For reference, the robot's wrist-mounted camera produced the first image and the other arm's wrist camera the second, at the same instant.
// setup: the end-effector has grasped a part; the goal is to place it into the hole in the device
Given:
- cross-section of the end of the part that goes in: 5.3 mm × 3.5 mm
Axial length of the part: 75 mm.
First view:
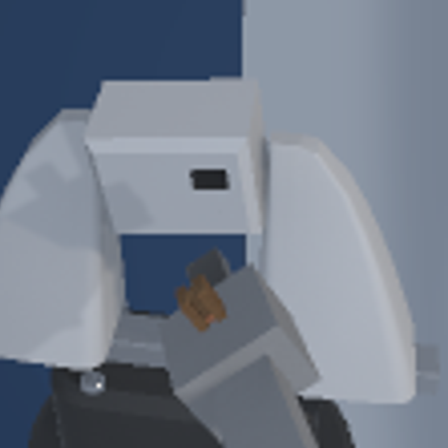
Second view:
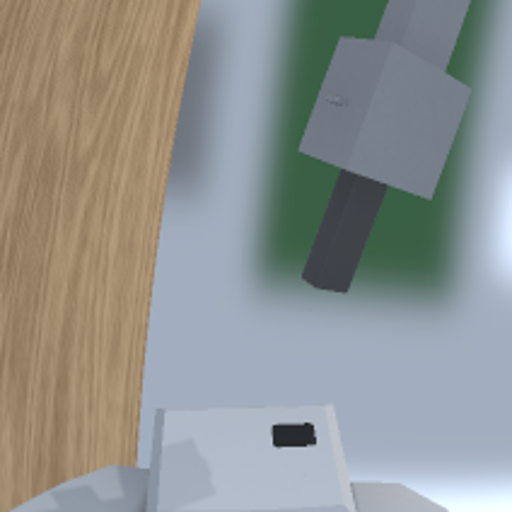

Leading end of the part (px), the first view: (207, 265)
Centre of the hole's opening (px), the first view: (209, 179)
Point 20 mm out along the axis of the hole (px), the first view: (191, 275)
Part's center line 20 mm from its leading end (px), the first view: (233, 344)
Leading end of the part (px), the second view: (324, 285)
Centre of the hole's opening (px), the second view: (293, 435)
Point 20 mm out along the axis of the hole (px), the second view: (300, 323)
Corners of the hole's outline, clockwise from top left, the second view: (271, 424), (313, 422), (317, 445), (273, 447)
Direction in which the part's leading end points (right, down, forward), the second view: [-0.35, 0.93, 0.14]
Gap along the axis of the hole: 22 mm
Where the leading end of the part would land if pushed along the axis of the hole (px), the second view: (313, 410)
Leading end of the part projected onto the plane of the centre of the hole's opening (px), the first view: (226, 158)
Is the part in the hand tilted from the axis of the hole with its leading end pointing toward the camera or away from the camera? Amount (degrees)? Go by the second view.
Toward, 20.6°
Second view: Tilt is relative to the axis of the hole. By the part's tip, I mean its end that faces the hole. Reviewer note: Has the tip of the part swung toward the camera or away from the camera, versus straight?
The tip has swung 20.6° toward the camera.
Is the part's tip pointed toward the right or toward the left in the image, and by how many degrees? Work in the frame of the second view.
Toward the left, 15.8°
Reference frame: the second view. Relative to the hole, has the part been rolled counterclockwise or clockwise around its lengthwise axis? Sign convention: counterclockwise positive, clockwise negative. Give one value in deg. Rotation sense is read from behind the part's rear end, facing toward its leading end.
24.2
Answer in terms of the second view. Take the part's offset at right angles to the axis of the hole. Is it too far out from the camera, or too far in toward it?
Too far out from the camera, 5 mm.
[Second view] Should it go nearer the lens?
Yes
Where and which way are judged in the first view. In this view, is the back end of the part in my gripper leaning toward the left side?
No
